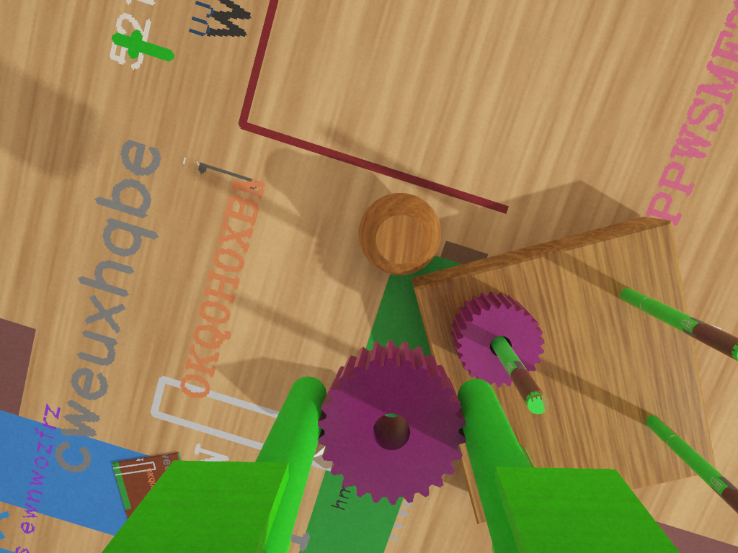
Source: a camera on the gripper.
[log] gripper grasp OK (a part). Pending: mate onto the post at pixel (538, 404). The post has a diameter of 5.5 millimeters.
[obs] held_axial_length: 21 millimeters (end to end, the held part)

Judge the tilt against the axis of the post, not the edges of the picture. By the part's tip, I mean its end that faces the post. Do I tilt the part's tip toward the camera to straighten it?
Yes.

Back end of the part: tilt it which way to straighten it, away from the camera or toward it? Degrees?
Away from the camera, 7°

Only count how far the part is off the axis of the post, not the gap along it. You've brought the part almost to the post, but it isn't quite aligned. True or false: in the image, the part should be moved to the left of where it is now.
False

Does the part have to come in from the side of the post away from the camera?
No

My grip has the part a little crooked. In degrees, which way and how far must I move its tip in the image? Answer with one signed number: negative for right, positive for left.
-2°

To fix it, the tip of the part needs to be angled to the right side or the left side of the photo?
It needs to be angled to the right side.
